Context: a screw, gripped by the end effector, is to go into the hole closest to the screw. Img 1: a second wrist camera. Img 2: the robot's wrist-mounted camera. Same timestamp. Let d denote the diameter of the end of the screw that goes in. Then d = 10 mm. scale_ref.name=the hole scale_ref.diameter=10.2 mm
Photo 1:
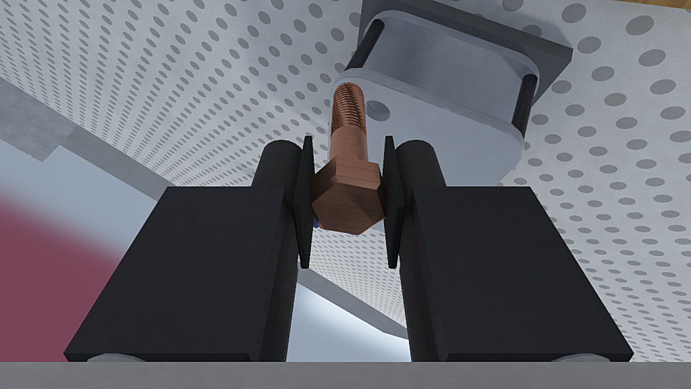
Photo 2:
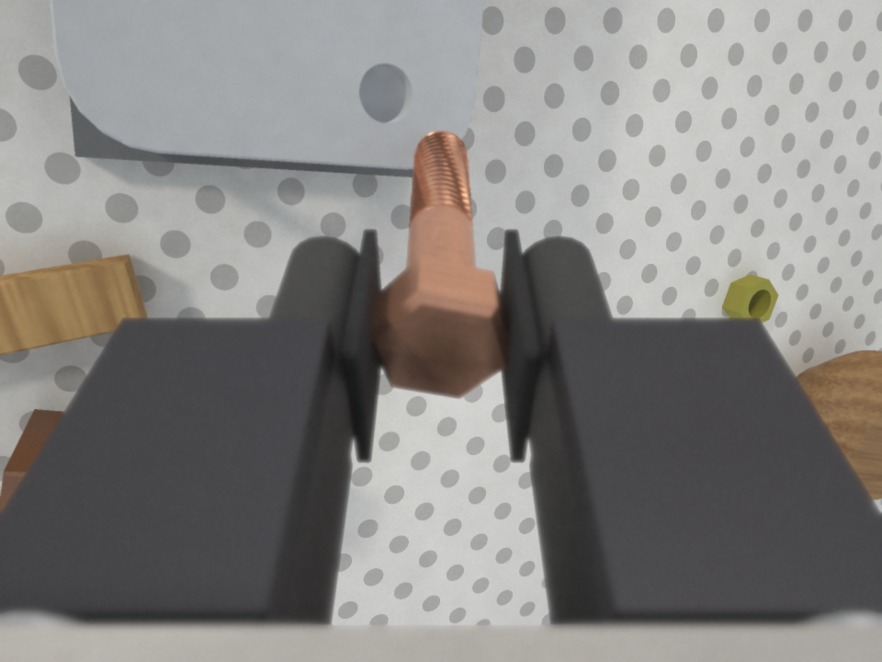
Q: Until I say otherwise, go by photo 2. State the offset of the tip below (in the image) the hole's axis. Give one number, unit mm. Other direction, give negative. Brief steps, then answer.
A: Tip at (441, 155), hole at (386, 93)
Gap along the axis ≈ 6.6 mm
Pushed straight in, it lands at (427, 153)
Its miss has a component of 60.4 px down in the image
Scale that way ≈ 5.61 px/mm
Offset = 60.4 / 5.61 = 10.8 mm
=> 10.8

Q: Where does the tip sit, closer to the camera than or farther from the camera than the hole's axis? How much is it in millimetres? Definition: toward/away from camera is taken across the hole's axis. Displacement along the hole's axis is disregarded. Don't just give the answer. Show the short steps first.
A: Photo 2: tip at (441, 155), hole at (386, 93)
Photo 1: tip at (348, 96), hole at (376, 111)
Let g be the gap along the axis, d the offset away from photo 2's camera, and s the offset downward in photo 2
s ≈ 10.8 mm
In photo 2 it looks 8.1 mm out along the axis: 0.31 g + 0.94 d - 0.14 s = 8.1
In photo 1 it looks -0.2 mm out along the axis: 0.78 g + 0.15 d - 0.61 s = -0.2
Solving: g = 6.6 mm, d = 8.0 mm
=> 8.0 mm farther

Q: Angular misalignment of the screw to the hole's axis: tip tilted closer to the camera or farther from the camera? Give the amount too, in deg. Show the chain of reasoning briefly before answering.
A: Tip at (441, 155)
50 mm back along its center line: (441, 334)
If it were straight, that would be at (614, 174)
The difference has a component of 135.6 px closer to the camera
At about 7.52 px/mm, that's 135.6 / 7.52 = 18.0 mm
Its rear end leans asin(18.0 / 50) = 21° that way, so its tip points farther from the camera
=> 21 degrees farther

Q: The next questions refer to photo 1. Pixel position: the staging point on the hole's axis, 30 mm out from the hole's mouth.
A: (343, 178)

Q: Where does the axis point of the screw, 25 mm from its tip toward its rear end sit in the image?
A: (348, 137)

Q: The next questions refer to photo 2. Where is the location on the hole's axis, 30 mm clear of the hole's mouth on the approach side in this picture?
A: (452, 83)

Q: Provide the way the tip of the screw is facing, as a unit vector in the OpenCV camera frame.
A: [0.00, -0.65, 0.76]

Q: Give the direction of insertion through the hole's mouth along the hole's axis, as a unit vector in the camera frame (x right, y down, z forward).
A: [-0.39, -0.30, 0.87]

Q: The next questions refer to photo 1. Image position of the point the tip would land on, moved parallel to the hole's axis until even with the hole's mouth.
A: (356, 82)

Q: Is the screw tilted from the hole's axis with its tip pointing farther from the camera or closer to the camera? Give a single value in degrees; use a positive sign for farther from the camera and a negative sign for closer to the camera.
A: 28

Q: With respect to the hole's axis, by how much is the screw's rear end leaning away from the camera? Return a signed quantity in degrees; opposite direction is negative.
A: -28
